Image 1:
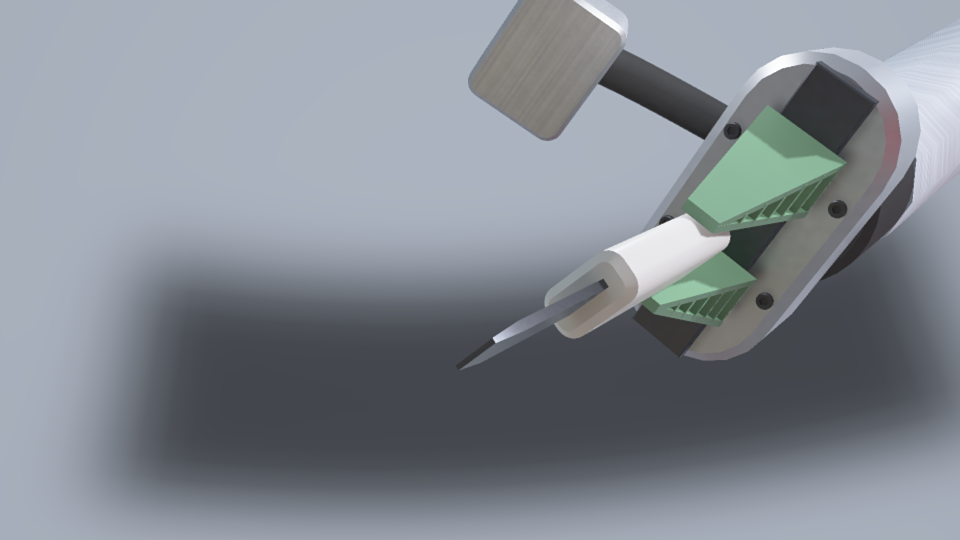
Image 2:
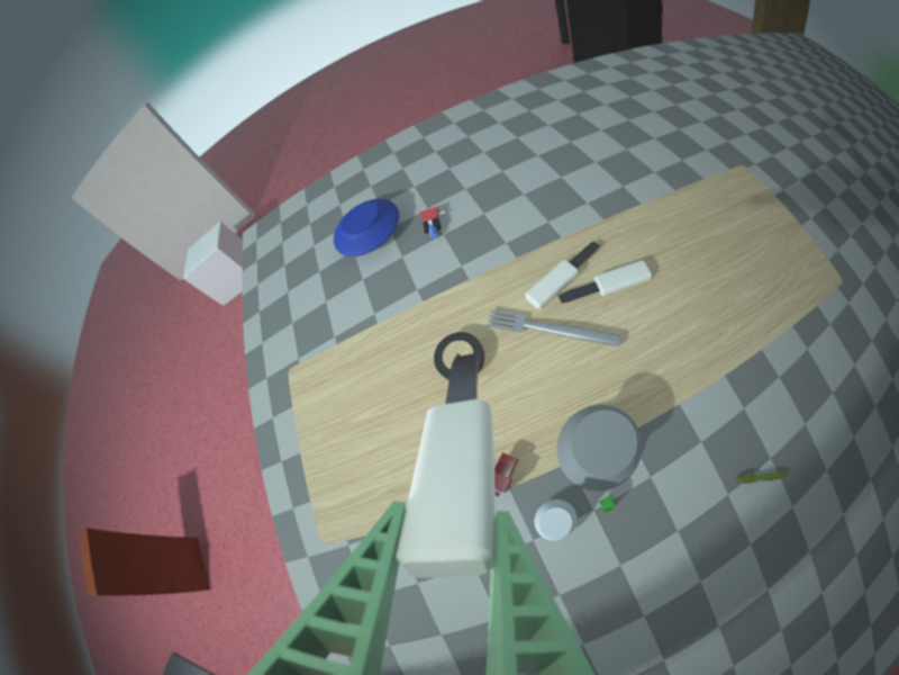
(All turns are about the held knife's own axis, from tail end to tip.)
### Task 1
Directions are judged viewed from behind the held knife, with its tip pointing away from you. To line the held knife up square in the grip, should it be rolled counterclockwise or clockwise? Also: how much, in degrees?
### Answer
Clockwise, 18°
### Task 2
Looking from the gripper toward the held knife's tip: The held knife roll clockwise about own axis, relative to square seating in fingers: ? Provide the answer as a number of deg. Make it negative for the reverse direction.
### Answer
-18
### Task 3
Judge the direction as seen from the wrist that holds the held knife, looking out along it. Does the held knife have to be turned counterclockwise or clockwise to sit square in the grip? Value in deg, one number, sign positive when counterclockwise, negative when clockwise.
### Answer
-18
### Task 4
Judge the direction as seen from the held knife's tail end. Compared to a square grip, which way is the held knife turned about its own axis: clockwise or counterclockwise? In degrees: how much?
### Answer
Counterclockwise, 18°
